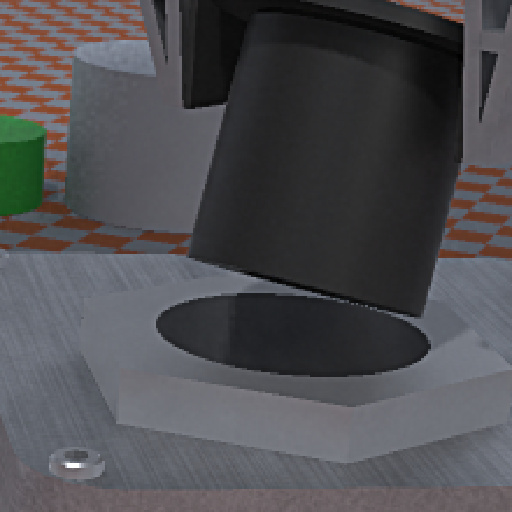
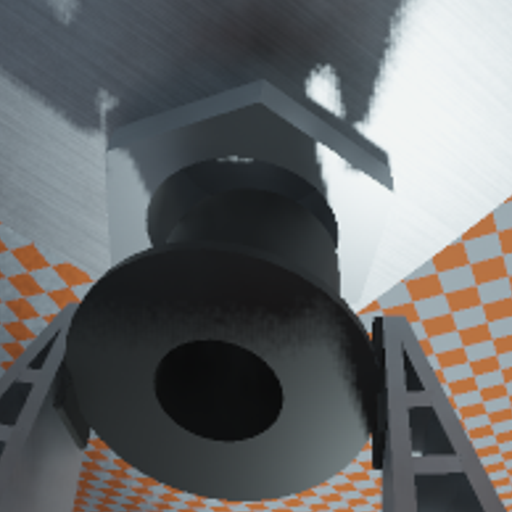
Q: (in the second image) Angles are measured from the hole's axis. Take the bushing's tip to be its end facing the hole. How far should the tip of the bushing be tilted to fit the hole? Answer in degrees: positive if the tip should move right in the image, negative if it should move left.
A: -5°
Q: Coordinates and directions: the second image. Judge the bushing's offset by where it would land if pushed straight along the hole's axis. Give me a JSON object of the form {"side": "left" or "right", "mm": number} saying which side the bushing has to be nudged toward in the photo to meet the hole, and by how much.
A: {"side": "left", "mm": 2}
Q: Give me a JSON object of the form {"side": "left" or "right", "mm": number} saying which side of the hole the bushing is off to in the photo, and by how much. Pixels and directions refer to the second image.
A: {"side": "right", "mm": 2}
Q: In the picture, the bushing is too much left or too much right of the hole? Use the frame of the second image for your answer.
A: Too much right
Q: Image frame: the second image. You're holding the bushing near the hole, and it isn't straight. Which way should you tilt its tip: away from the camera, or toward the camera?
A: toward
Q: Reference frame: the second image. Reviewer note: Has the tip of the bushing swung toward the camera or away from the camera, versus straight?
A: The tip has swung 19° away from the camera.
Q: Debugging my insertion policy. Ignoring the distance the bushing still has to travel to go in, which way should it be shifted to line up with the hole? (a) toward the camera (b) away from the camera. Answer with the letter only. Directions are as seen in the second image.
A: a
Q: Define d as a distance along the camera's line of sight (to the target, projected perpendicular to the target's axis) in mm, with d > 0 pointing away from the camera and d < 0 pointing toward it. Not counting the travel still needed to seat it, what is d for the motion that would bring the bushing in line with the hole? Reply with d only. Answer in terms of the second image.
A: -1
